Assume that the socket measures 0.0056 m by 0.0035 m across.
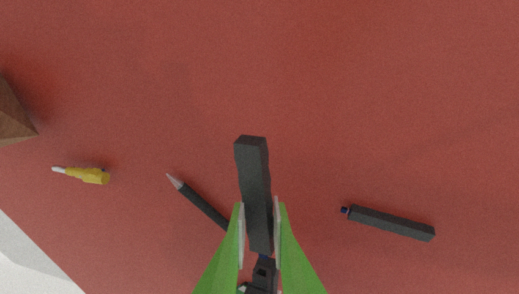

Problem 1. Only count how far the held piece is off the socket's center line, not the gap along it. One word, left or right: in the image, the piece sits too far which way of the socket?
right

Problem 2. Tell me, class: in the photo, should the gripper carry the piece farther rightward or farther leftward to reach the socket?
It should carry it farther leftward.

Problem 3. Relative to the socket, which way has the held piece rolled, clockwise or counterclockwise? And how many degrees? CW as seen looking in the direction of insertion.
Hard to tell from this view: probably between 15.0° clockwise and 13.0° counterclockwise. A closer look or another angle would help.

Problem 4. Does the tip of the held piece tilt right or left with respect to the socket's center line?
Right

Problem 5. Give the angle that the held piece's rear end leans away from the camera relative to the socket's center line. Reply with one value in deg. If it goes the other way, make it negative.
7.3

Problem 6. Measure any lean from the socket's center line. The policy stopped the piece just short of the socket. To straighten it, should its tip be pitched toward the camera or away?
Its tip should be pitched away from the camera.

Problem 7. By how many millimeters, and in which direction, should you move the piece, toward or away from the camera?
1.1 mm away from the camera

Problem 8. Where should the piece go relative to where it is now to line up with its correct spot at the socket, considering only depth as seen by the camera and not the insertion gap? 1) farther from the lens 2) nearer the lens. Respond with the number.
1
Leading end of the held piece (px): (264, 256)
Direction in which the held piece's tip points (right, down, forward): [0.09, 0.86, 0.51]
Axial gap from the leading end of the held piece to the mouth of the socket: 18.1 mm
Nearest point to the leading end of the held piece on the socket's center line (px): (261, 254)
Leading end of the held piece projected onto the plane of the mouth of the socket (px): (264, 274)
